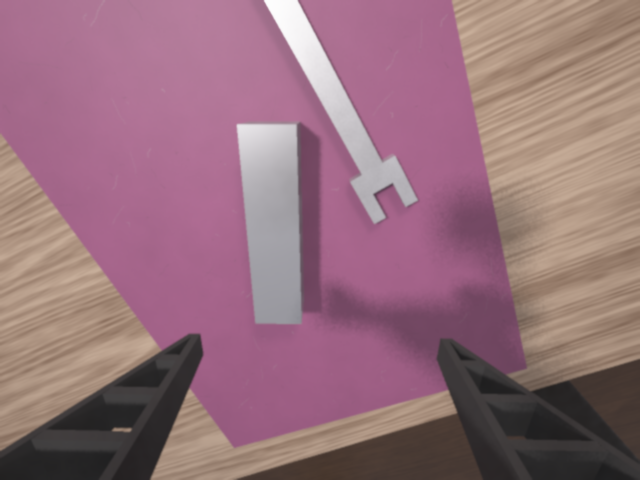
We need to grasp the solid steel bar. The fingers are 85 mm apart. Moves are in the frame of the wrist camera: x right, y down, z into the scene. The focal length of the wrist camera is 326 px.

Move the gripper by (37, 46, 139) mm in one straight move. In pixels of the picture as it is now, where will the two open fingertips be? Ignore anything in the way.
(312, 346) and (421, 348)

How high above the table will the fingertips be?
8 mm

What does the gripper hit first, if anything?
Nothing
